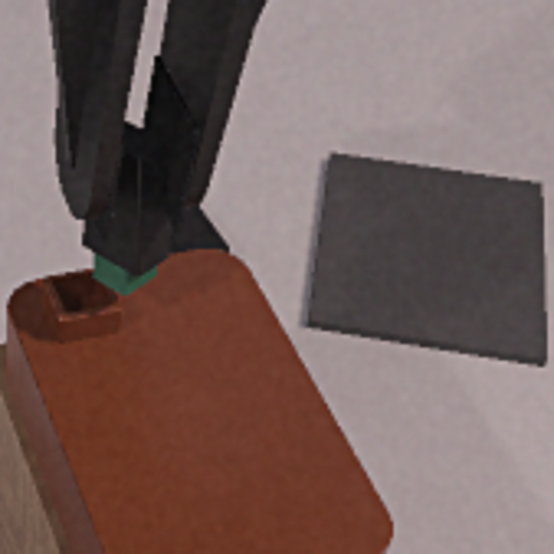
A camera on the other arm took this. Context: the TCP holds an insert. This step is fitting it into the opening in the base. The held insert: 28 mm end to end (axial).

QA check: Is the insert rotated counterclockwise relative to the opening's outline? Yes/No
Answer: Yes
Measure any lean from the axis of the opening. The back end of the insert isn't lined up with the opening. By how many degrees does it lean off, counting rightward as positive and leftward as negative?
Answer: -4°
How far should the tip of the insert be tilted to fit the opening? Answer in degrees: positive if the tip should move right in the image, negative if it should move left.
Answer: -4°
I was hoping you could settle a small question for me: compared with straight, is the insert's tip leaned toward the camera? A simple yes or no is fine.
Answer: Yes
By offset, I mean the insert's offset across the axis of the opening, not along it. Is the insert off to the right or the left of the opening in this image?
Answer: The right
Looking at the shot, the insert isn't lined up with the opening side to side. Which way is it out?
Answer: Right
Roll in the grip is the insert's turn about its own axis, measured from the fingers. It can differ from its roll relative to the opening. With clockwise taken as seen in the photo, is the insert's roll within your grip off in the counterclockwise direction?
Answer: Yes
